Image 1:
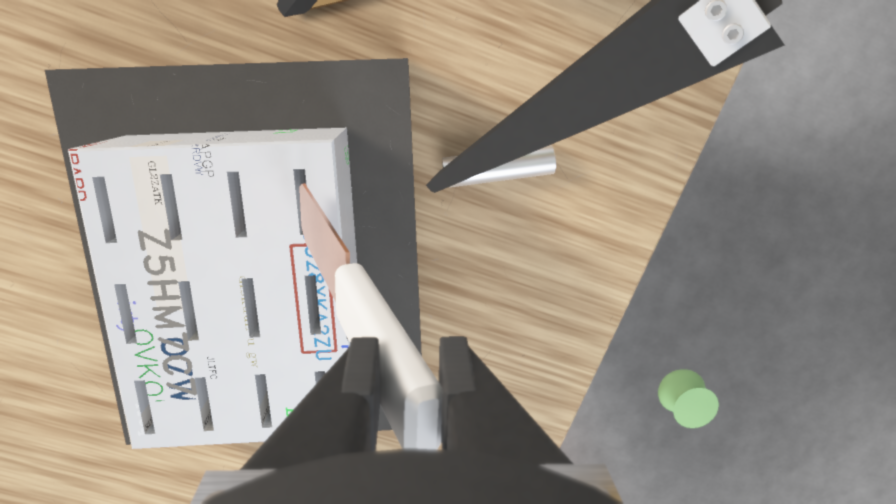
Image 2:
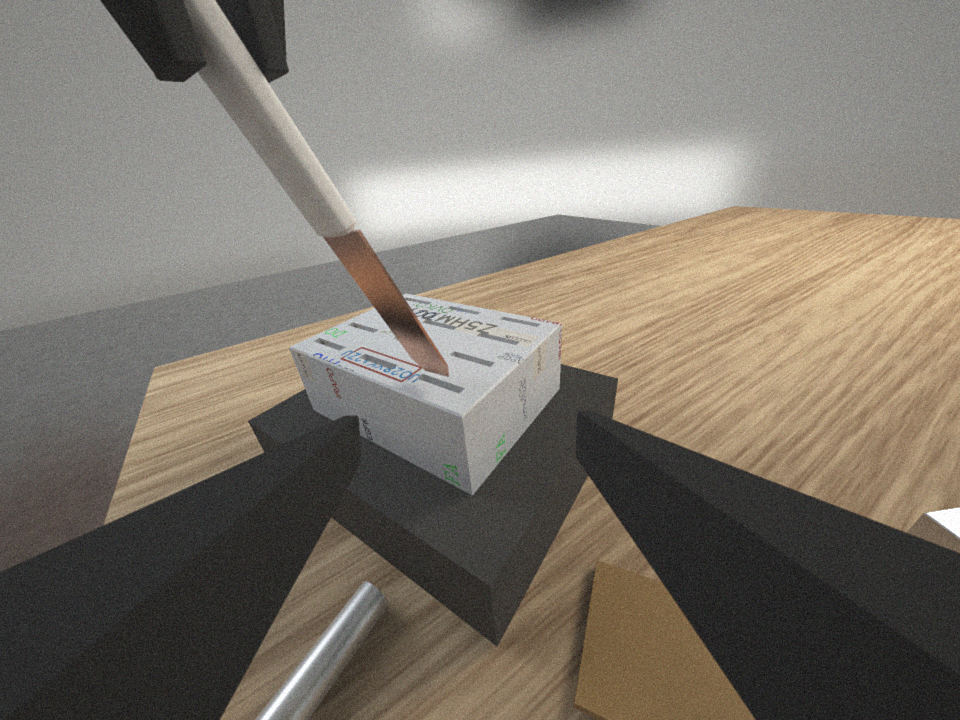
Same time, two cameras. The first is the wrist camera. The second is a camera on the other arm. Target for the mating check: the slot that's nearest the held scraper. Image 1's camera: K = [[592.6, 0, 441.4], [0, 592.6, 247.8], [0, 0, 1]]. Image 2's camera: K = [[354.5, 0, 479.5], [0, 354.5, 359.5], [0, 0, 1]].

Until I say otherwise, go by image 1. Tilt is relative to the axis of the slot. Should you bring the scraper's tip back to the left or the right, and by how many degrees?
The right, 20°

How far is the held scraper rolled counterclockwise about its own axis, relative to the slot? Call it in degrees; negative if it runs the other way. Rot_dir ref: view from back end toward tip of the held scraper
-3

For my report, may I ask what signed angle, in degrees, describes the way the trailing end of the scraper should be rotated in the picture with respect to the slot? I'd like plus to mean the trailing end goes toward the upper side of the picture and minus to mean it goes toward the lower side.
+7°

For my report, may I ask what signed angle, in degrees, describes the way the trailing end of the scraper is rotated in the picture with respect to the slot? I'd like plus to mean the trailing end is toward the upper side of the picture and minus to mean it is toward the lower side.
-7°
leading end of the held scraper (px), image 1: (301, 206)
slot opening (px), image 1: (302, 202)
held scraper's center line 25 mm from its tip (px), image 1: (314, 229)
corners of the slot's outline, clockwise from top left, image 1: (293, 169), (305, 168), (311, 234), (299, 235)
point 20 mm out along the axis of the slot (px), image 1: (293, 214)
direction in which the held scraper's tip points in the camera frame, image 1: [-0.39, -0.39, 0.84]
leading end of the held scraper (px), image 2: (437, 373)
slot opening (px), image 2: (439, 383)
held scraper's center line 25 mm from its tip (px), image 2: (410, 334)
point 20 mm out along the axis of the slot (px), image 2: (433, 346)
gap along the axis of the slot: 5.7 mm
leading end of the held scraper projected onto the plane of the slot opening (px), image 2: (438, 383)
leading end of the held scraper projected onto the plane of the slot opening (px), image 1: (303, 203)
